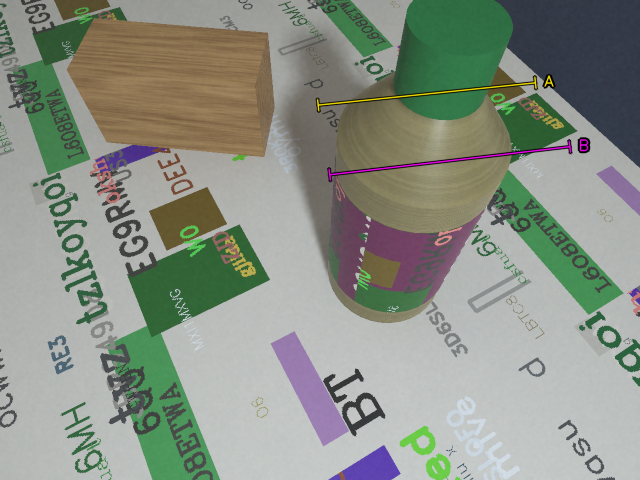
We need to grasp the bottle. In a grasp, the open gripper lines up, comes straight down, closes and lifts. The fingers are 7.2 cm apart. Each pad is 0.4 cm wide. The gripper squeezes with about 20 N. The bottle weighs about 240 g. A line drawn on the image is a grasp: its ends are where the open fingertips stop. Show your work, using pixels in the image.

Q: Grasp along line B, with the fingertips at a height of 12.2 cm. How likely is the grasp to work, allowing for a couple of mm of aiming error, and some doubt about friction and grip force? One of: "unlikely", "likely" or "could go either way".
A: Open fingertips: [329, 174] and [569, 146]
Way in: clear.
Between the pads: nothing. They close 0.6 cm to the side of it.
Answer: unlikely
